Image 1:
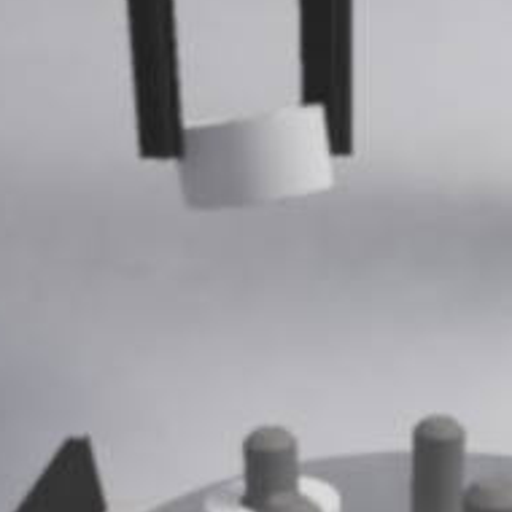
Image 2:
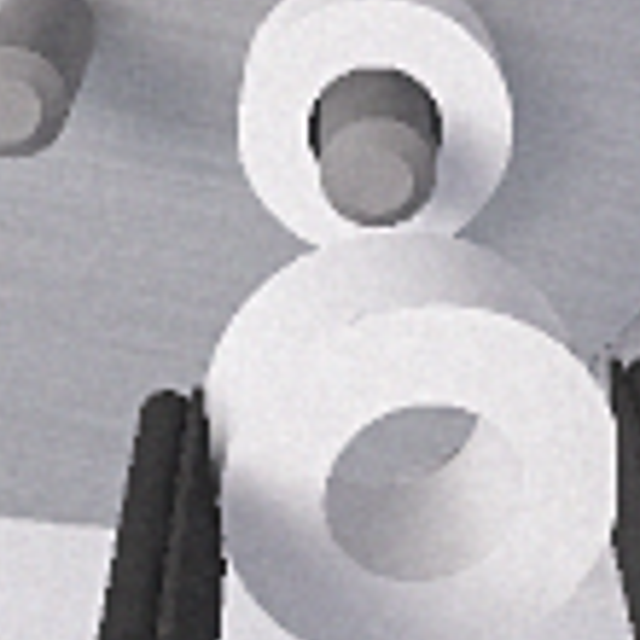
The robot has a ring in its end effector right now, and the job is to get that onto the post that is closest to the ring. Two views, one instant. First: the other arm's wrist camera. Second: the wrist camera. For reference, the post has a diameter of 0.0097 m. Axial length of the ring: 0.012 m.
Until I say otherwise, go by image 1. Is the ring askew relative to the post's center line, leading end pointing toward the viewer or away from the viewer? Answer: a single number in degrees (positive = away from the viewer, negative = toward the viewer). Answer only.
+2
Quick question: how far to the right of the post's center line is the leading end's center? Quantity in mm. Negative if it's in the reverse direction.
-0.2
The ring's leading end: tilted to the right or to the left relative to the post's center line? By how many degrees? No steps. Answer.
8° right
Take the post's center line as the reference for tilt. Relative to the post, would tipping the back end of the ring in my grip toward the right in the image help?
Yes
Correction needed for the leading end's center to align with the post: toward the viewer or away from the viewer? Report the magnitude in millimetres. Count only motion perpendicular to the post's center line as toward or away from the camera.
0.6 mm toward
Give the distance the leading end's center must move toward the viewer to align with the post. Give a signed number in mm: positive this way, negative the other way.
+0.6
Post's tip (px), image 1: [269, 430]
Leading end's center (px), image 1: [258, 196]
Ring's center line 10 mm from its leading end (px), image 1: [247, 130]
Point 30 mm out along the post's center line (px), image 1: [262, 256]
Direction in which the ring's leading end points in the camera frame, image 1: [0.13, 0.92, 0.37]
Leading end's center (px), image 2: [390, 404]
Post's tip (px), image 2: [378, 182]
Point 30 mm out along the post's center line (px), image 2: [386, 333]
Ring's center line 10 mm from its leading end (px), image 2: [417, 478]
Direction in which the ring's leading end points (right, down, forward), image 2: [-0.11, -0.44, 0.89]
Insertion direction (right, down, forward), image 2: [0.02, -0.45, 0.89]
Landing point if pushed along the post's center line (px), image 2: [378, 189]
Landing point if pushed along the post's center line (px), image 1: [268, 429]
